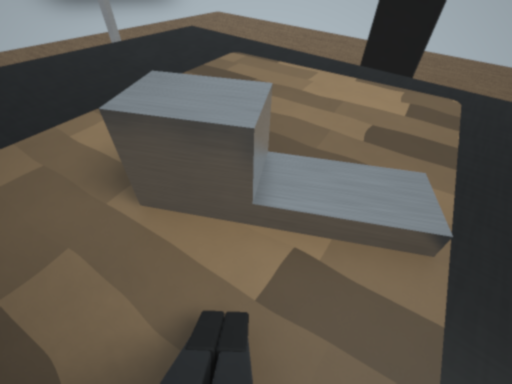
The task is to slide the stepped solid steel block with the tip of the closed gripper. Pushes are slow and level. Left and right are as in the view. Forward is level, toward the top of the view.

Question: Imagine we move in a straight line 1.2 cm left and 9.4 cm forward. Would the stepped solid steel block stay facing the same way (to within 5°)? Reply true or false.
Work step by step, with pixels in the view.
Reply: The push goes from (224, 328) to (218, 166).
In the view, it goes mostly up.
The center of mass is at (243, 162). Projected to the push's height, it's at (243, 182).
The push's line passes left of the center of mass.
Pushing up, left of the center of mass, turns it clockwise.
Answer: false
